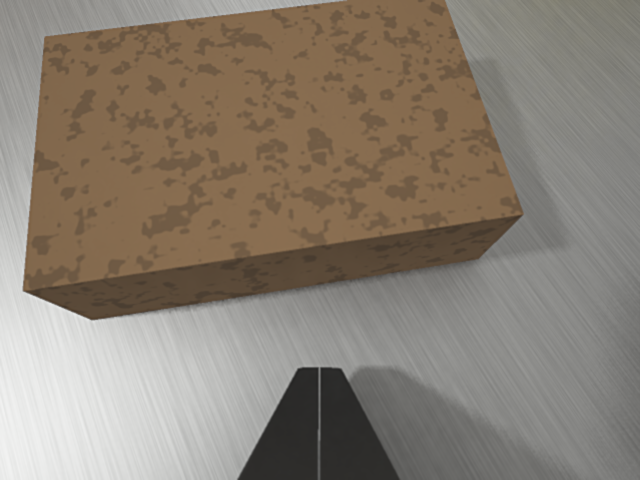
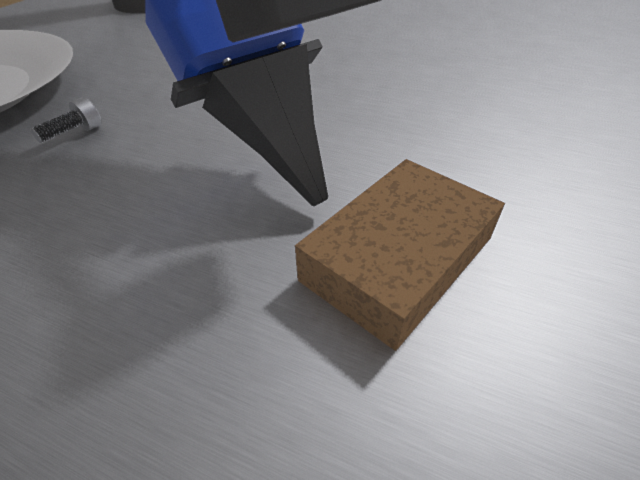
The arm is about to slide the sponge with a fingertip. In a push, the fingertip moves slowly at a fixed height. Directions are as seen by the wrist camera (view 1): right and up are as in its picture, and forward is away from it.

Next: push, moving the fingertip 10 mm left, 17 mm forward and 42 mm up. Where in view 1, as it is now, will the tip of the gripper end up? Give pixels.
[277, 178]

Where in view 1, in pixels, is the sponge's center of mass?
[269, 152]

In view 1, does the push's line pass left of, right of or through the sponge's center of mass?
Through it

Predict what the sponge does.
It slides along with almost no turn.
